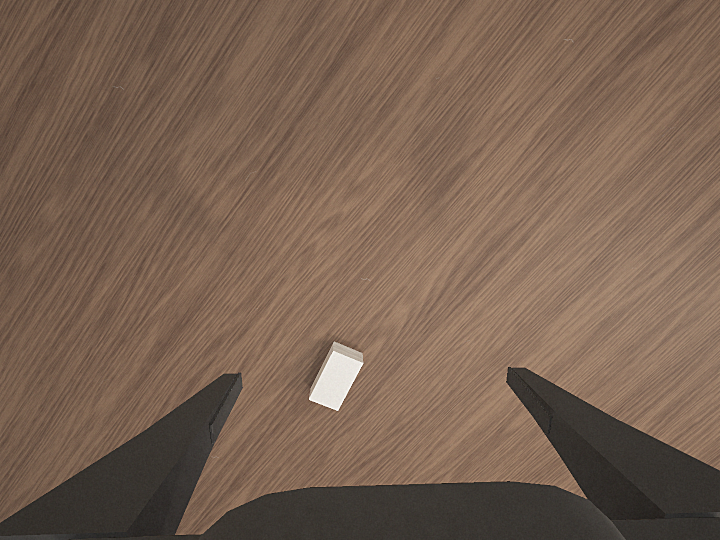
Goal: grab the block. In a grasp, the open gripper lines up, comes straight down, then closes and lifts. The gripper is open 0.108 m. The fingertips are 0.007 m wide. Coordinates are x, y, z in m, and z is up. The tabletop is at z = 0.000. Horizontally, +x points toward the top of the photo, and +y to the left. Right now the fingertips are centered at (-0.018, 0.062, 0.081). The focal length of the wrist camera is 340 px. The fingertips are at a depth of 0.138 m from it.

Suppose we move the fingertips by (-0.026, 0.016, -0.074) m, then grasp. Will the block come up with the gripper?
No.

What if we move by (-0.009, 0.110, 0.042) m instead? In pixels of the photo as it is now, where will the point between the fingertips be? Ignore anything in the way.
(2, 495)

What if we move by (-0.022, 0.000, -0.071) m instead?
(366, 344)
